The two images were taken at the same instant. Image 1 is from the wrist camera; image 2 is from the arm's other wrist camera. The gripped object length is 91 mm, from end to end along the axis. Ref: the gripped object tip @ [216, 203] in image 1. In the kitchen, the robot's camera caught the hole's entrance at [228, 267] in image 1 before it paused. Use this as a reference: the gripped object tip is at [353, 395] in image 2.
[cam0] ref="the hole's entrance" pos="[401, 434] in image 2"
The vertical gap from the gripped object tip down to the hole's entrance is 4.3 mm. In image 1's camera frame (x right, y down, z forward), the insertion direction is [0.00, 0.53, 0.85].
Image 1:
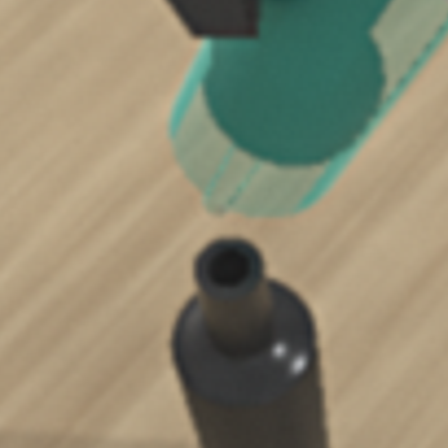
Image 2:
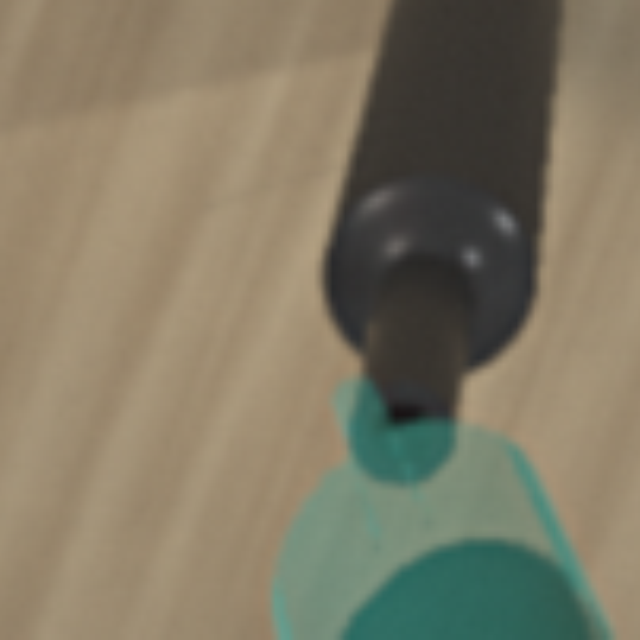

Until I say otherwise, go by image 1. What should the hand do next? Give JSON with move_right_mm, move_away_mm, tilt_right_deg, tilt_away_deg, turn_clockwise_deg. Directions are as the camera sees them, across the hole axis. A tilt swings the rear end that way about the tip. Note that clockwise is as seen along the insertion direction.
{"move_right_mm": -0.1, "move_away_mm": -7.0, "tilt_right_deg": -18, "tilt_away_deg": 10, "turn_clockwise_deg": 0}
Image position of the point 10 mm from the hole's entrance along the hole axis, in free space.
[220, 230]
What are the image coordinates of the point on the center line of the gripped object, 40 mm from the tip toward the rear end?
[307, 55]
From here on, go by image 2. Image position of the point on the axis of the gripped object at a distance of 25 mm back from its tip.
[430, 605]
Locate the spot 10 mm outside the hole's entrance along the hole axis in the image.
[387, 518]
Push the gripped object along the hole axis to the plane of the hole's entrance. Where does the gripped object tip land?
[360, 362]
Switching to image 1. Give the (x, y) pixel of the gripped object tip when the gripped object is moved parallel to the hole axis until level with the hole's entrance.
[219, 219]
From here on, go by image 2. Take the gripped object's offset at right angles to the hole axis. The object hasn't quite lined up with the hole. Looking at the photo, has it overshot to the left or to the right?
It has overshot to the left.
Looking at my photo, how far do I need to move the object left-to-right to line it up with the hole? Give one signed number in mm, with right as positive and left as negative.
+4.4 mm
